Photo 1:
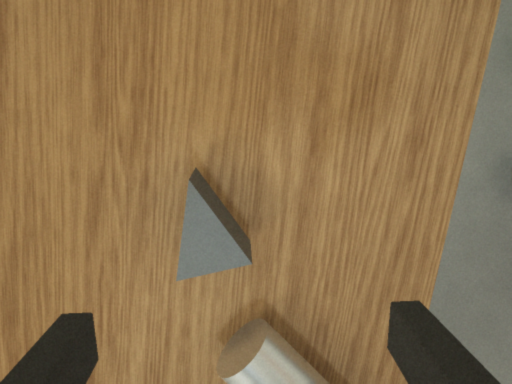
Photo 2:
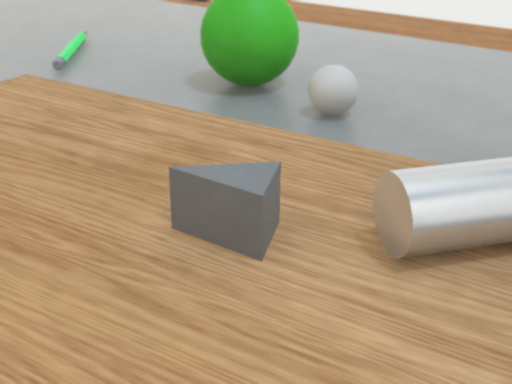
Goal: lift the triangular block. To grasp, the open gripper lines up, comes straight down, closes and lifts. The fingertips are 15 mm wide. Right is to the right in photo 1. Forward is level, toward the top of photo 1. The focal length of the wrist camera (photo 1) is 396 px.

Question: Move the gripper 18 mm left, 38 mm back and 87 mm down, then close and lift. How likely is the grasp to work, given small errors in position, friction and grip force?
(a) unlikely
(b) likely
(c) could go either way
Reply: a
